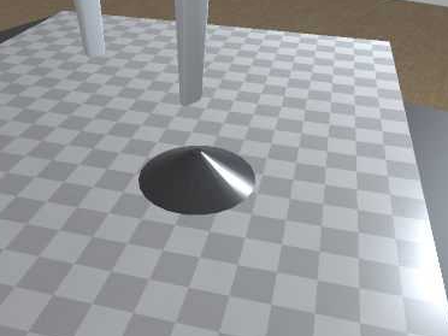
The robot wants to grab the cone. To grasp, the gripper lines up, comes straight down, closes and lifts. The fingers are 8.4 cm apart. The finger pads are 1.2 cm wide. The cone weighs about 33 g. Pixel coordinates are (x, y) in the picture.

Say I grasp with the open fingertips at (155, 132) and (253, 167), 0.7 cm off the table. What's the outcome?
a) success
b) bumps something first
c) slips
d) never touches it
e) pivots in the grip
c
